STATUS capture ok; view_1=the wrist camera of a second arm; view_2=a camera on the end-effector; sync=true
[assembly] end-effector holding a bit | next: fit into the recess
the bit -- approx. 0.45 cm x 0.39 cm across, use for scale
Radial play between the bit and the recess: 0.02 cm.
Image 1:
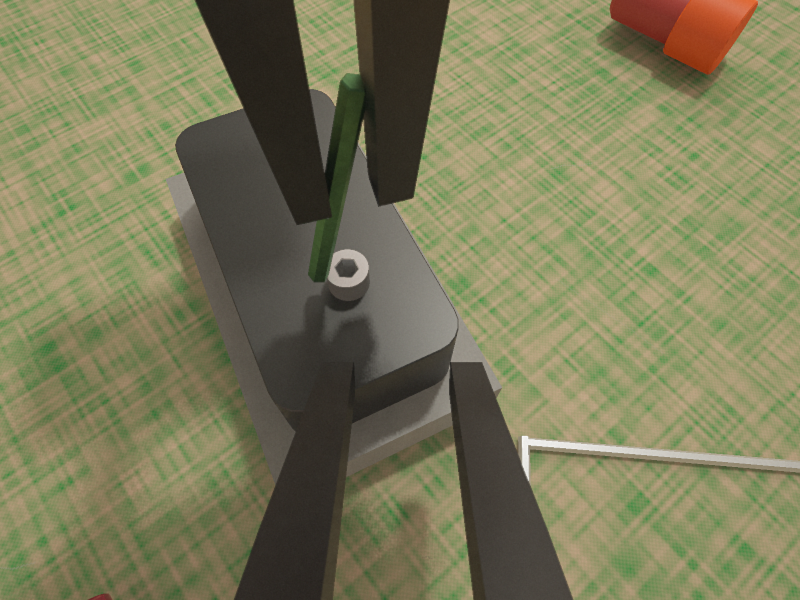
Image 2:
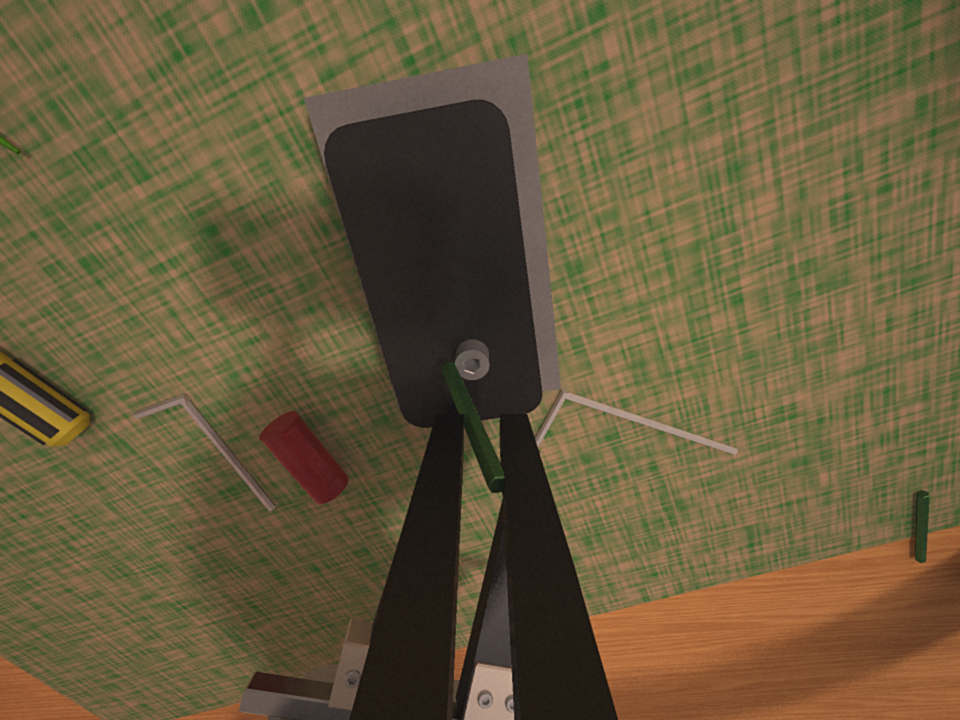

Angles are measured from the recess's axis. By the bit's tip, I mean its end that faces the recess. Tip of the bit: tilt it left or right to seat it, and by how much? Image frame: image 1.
Right by 14°

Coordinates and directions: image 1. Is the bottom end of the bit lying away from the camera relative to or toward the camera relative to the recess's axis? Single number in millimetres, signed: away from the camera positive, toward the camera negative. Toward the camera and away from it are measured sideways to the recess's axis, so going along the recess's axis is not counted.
-0.8

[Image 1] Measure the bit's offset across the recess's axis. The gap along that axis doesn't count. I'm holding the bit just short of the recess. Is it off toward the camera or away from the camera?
It's off toward the camera.

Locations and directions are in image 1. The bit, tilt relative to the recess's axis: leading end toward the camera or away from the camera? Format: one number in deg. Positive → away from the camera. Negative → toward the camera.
-3

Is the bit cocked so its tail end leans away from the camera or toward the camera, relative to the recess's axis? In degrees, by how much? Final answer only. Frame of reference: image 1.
Away, 3°

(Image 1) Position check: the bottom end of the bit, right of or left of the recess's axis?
Left

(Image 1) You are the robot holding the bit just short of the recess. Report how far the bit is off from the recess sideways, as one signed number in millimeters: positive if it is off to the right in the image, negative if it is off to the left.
-6.2 mm

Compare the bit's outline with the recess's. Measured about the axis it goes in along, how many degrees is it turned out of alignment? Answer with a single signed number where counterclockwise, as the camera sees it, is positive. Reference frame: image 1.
+13 degrees

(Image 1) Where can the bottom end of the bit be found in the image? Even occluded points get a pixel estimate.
(318, 275)

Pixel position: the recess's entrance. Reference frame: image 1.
(346, 268)

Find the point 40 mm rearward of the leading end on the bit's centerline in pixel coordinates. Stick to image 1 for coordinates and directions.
(347, 125)

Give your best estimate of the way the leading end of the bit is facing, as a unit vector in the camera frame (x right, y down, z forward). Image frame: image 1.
[-0.23, 0.53, 0.81]

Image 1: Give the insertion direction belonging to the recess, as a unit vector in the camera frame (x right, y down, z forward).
[0.00, 0.46, 0.89]

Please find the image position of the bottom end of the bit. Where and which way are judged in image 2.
(449, 368)

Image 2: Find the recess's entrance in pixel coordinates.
(472, 365)

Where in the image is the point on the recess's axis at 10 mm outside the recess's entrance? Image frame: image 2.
(471, 384)

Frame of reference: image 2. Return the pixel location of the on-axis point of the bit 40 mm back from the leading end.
(487, 459)

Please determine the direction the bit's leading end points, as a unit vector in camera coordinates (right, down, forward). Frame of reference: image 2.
[-0.25, -0.44, 0.86]

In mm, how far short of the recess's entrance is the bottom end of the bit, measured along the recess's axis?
0.6 mm

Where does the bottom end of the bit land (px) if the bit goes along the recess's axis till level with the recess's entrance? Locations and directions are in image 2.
(449, 366)

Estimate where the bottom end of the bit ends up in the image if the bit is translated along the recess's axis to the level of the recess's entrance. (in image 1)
(318, 276)

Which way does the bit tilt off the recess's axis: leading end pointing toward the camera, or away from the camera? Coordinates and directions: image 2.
Away
